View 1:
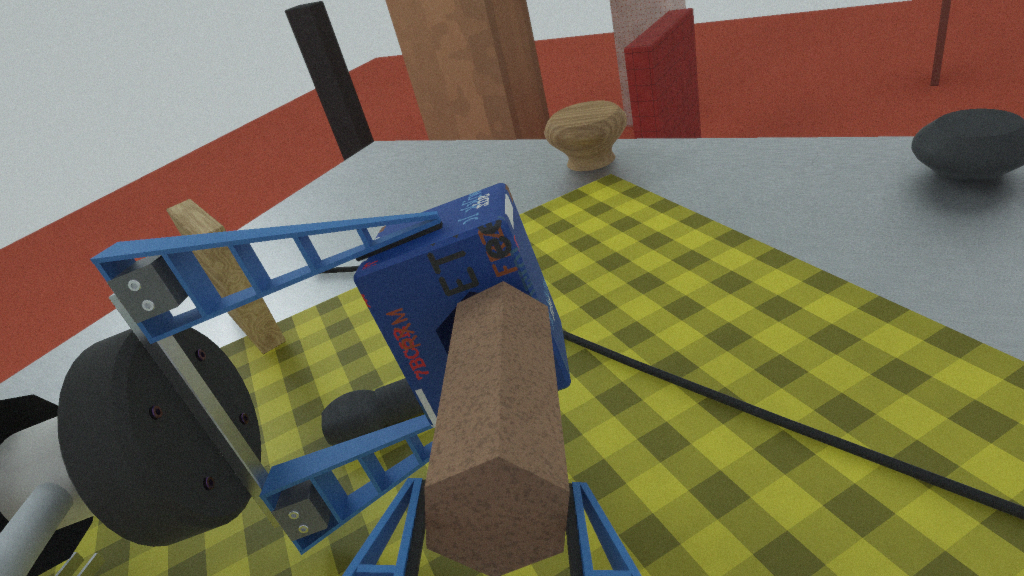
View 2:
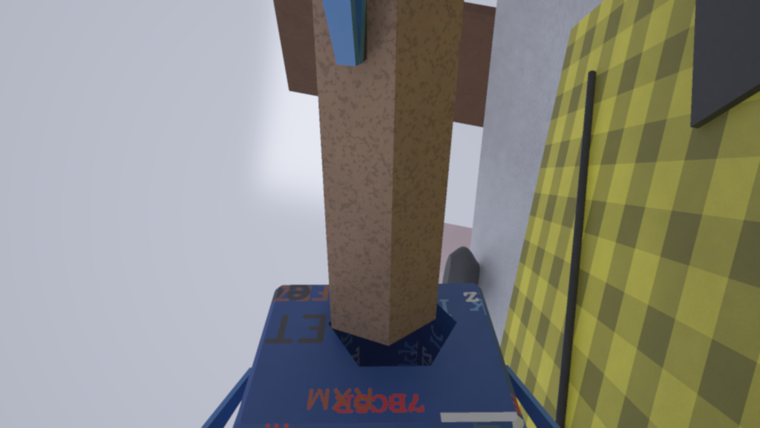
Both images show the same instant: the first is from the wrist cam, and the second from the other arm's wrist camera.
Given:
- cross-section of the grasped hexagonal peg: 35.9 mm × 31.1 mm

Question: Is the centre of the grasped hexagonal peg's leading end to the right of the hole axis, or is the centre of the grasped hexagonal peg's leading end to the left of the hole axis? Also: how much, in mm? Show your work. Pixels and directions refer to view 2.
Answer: Tip at [380, 303], hole at [392, 322]
Gap along the axis ≈ 2.8 mm
Pushed straight in, it lands at [380, 310]
Its miss has a component of 12.5 px to the left
Scale that way ≈ 3.22 px/mm
Offset = 12.5 / 3.22 = 3.9 mm
Answer: left, 3.9 mm
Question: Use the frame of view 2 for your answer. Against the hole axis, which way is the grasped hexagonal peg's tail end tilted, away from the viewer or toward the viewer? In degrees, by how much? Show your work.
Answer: Tip at [380, 303]
50 mm back along its center line: [381, 153]
If it were straight, that would be at [379, 153]
The difference has a component of 0.7 px toward the viewer
At about 1.44 px/mm, that's 0.7 / 1.44 = 0.5 mm
Its tail end leans asin(0.5 / 50) = 1° that way, so its tip points away from the viewer
Answer: toward, 1°
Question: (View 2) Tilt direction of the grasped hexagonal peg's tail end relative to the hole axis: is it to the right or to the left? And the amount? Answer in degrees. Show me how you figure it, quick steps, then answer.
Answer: Tip at [380, 303]
50 mm back along its center line: [381, 153]
If it were straight, that would be at [379, 153]
The difference has a component of 2.6 px to the right
At about 3.86 px/mm, that's 2.6 / 3.86 = 0.7 mm
Its tail end leans asin(0.7 / 50) = 1° that way, so its tip points to the left
Answer: right, 1°
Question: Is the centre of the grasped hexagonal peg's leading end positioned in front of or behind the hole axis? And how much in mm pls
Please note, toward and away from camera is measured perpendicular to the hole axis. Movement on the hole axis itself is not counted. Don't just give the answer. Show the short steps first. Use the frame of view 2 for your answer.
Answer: View 2: tip at [380, 303], hole at [392, 322]
View 1: tip at [501, 327], hole at [490, 338]
Let g be the gap along the axis, d the offset away from view 2's camera, and s the offset to the right in view 2
s ≈ -3.9 mm
In view 2 it looks 5.9 mm out along the axis: 0.74 g + 0.68 d + 0.01 s = 5.9
In view 1 it looks 3.7 mm across the axis (right is positive): 0.92 d + 0.39 s = 3.7
Solving: g = 2.8 mm, d = 5.7 mm
Answer: behind, 5.7 mm
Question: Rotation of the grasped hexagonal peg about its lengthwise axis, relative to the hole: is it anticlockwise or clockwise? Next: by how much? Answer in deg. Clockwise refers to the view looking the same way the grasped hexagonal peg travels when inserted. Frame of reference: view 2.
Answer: clockwise, 23°
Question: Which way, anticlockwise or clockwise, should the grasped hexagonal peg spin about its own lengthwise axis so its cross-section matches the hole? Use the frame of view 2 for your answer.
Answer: anticlockwise
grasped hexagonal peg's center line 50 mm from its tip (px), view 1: [499, 416]
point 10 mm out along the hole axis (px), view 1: [489, 352]
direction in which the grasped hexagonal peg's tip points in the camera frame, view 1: [0.00, -0.43, 0.90]
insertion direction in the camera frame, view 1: [0.00, -0.41, 0.91]
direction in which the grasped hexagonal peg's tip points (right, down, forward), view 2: [-0.01, 0.87, 0.50]
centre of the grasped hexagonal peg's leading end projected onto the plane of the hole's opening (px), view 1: [501, 324]
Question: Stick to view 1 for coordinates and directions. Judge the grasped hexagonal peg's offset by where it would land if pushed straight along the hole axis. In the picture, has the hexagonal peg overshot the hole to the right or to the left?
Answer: It has overshot to the right.
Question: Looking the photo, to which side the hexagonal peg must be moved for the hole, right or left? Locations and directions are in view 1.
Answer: Left
